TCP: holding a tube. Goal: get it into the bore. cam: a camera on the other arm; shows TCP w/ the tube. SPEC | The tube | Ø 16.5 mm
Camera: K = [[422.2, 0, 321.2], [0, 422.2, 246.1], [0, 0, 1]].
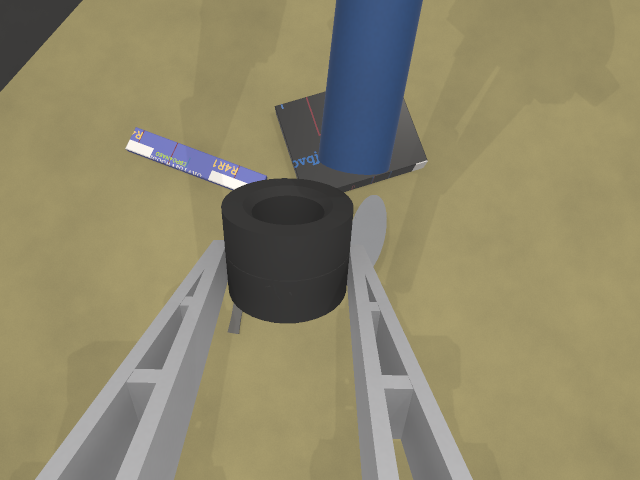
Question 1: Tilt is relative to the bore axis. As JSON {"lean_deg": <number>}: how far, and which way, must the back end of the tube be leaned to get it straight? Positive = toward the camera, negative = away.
{"lean_deg": 2.8}
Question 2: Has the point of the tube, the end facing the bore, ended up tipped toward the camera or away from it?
Toward the camera
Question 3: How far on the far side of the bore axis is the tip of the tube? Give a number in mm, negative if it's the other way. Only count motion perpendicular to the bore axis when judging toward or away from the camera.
2.3
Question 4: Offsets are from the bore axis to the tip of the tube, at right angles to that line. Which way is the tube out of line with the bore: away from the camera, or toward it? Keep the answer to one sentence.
It is out of line away from the camera.
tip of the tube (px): [353, 162]
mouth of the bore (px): [288, 203]
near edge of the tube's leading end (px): [355, 174]
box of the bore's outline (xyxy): [251, 188, 324, 220]
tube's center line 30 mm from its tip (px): [376, 14]
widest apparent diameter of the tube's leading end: 72 px
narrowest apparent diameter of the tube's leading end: 21 px
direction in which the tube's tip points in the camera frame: [-0.12, 0.87, 0.48]
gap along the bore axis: 10.1 mm
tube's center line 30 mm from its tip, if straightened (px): [366, 13]
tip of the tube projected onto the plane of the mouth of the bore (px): [350, 202]
